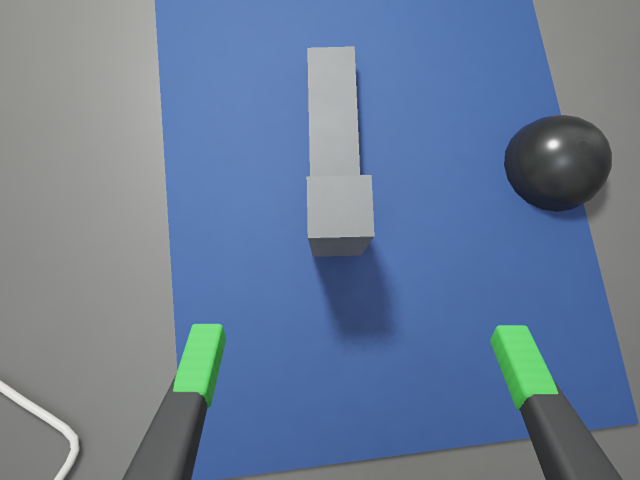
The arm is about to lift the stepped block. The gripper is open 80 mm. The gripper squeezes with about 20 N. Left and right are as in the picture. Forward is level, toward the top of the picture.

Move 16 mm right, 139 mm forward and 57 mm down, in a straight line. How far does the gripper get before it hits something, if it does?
All the way
